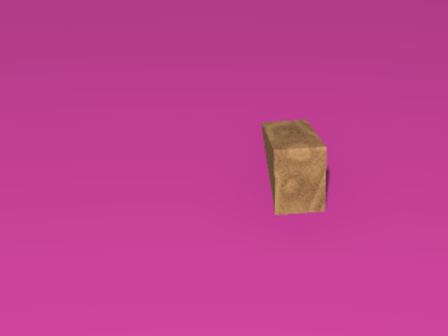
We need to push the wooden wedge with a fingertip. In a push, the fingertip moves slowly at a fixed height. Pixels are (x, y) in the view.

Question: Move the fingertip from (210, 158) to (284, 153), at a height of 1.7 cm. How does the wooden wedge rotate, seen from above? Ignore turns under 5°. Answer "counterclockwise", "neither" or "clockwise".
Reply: neither
